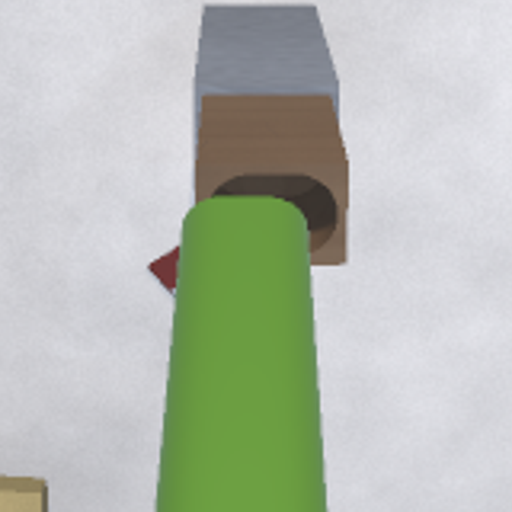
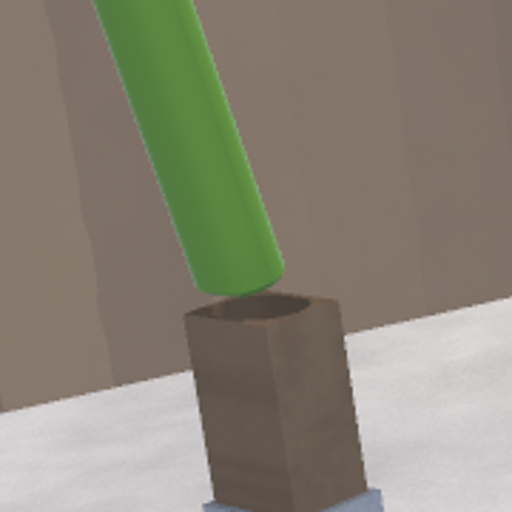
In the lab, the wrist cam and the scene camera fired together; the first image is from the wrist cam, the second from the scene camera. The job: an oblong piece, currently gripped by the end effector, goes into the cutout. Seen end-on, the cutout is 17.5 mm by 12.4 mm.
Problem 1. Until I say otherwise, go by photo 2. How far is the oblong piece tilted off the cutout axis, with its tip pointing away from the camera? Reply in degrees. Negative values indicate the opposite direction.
7
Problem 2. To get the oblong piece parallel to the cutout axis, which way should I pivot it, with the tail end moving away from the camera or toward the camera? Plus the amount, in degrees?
Away, 7°
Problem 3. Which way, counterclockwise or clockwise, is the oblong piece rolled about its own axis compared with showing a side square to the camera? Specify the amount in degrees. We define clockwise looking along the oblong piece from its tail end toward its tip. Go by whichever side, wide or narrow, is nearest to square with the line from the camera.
Counterclockwise, 35°
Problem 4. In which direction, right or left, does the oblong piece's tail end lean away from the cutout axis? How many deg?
Left, 10°
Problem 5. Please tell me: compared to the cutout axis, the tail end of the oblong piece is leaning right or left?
Left
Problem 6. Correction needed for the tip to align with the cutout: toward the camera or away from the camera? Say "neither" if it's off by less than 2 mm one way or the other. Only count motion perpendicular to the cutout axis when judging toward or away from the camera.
Toward
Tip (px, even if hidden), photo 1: (244, 226)
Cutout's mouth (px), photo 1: (272, 216)
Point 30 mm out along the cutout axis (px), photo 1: (280, 322)
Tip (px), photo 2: (242, 283)
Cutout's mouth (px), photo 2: (260, 307)
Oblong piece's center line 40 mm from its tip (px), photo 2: (158, 46)
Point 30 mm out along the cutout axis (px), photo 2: (230, 118)
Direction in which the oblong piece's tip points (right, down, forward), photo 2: [0.27, 0.88, 0.39]
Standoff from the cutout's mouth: 3.5 mm
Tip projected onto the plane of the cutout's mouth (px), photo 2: (245, 304)
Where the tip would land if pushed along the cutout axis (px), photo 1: (244, 216)
